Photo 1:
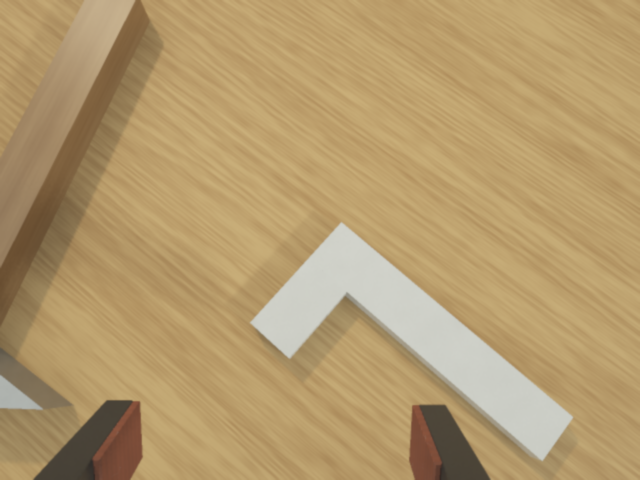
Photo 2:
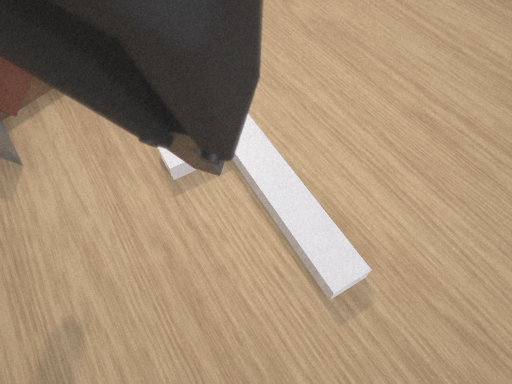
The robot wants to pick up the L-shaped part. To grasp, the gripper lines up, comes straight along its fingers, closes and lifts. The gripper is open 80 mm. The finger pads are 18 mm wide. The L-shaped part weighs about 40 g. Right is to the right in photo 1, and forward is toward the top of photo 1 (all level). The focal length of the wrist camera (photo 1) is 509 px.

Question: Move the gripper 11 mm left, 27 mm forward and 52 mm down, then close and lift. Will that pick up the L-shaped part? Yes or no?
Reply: No

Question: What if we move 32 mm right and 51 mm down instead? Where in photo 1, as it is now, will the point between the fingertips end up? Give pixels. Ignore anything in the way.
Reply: (365, 416)

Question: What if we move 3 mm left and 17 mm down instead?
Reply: (269, 425)
